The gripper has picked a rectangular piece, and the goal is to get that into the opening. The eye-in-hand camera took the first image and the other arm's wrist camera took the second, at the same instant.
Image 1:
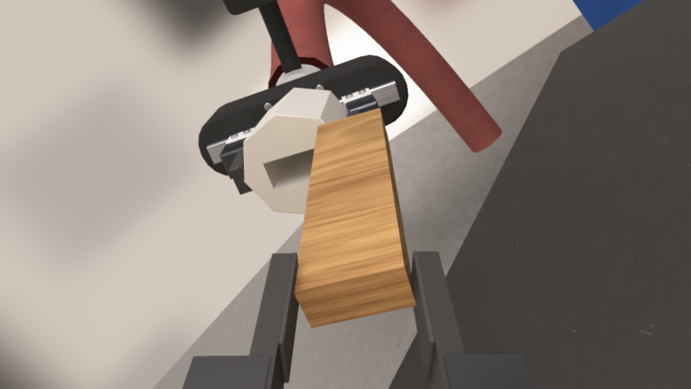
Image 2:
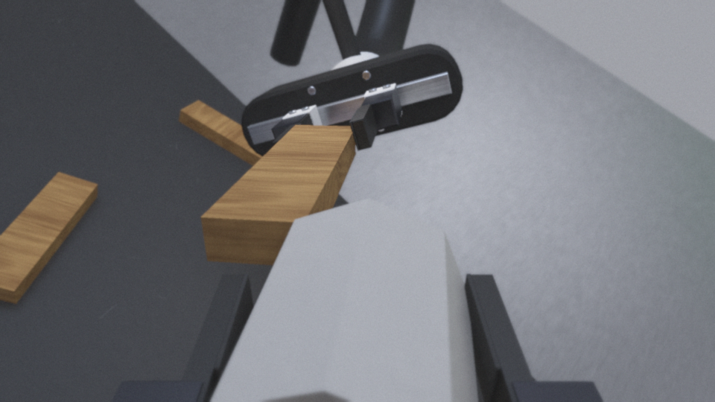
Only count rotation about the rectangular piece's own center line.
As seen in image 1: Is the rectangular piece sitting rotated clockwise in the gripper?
no

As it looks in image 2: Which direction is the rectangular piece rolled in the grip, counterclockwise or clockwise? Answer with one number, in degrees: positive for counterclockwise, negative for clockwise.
-16

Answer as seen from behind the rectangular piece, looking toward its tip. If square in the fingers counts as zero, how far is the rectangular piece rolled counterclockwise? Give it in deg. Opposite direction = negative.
+16

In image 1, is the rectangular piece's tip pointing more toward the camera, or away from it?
away

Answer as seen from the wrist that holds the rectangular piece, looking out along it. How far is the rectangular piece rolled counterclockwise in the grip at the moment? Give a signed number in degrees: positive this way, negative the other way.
+16
